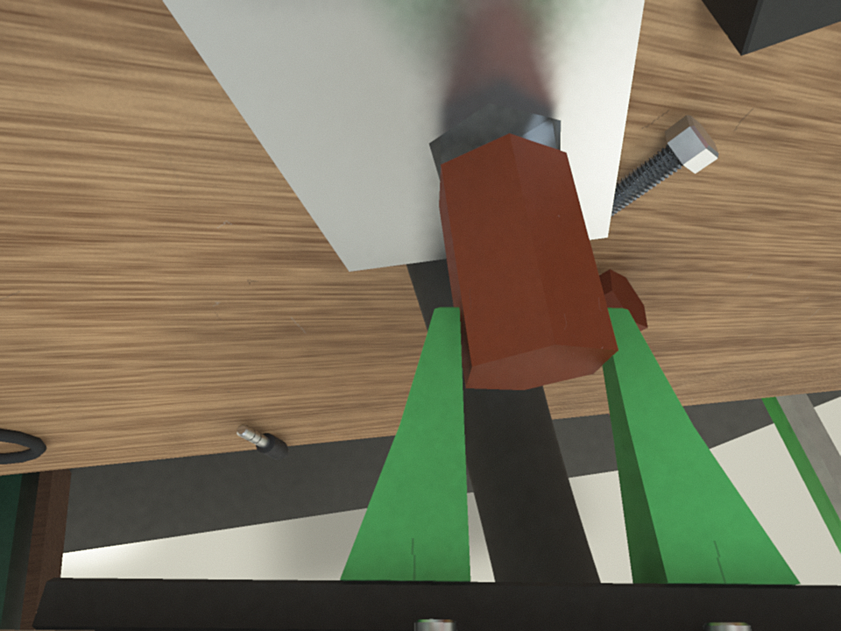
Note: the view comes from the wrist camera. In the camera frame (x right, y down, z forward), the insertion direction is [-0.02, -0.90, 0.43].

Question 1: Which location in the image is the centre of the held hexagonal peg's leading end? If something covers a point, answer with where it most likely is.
(499, 180)
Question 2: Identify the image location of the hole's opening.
(496, 157)
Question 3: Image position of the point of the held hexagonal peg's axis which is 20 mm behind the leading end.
(517, 270)
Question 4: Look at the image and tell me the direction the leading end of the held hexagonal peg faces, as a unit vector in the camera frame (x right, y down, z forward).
[-0.11, -0.92, 0.37]
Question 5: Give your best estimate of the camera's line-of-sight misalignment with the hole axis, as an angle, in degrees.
49
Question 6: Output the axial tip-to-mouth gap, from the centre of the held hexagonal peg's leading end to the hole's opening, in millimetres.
6.0
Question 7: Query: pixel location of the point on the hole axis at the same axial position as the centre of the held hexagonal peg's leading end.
(499, 181)
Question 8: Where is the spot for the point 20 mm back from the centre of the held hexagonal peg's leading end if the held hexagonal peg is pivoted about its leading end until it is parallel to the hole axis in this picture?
(508, 268)
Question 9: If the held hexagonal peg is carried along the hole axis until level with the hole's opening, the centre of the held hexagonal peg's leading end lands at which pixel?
(496, 157)
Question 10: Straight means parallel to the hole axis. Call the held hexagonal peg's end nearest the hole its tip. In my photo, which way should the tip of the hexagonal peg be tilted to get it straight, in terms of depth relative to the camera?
Away from the camera
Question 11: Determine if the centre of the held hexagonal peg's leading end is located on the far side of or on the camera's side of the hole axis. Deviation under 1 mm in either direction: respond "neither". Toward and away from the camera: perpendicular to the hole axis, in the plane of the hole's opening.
neither
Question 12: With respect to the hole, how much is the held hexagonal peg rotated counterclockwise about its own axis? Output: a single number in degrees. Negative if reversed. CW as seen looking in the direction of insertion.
-12
